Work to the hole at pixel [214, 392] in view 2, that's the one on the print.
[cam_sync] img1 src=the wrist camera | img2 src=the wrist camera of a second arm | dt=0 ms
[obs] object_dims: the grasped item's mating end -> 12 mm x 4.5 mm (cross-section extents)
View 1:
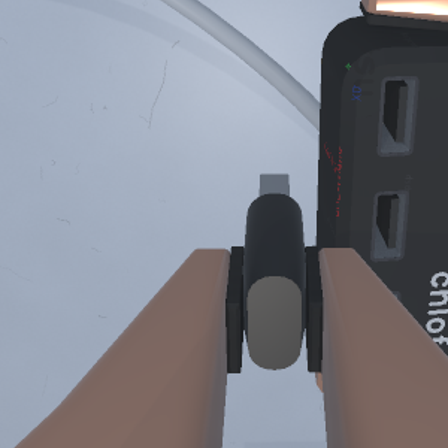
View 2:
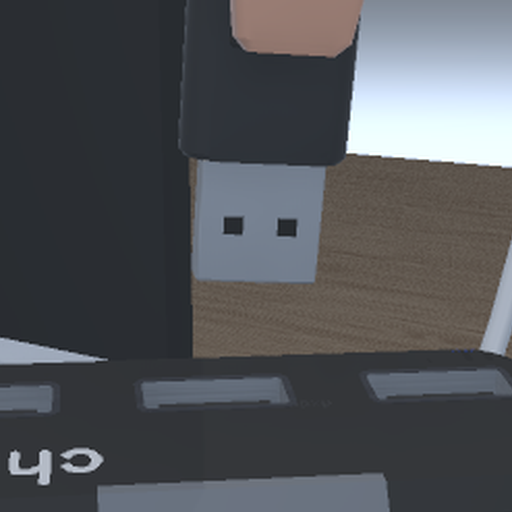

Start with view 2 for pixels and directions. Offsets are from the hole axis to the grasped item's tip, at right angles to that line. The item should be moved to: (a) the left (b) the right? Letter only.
a
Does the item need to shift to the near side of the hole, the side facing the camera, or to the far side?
near
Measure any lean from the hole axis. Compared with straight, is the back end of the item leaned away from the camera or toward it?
Away from the camera
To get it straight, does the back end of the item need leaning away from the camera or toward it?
Toward the camera
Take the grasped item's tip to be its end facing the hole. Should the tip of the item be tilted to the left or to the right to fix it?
The tip should be tilted to the right.
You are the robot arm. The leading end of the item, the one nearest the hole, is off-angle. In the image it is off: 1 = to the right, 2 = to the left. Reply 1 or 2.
2
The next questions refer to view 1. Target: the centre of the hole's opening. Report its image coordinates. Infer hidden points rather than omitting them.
(389, 226)
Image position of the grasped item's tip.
(274, 207)
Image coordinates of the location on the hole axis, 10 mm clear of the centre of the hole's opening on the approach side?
(405, 257)
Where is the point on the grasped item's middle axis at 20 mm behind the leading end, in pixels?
(274, 269)
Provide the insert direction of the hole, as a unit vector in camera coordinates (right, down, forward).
[-0.16, -0.44, 0.88]
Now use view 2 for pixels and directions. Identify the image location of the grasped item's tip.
(252, 277)
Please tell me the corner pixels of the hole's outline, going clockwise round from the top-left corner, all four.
(141, 382), (280, 377), (290, 403), (144, 408)
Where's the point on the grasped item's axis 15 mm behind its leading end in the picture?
(264, 126)
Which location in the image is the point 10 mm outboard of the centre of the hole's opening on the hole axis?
(217, 284)
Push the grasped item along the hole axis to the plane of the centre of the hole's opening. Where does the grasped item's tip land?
(251, 298)
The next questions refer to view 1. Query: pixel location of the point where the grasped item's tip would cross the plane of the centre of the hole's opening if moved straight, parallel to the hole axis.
(272, 201)
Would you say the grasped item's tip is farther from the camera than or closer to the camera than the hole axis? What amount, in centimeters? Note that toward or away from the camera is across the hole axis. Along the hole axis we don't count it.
1.26 cm closer
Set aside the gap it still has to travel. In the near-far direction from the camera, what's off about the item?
It's too near the camera.
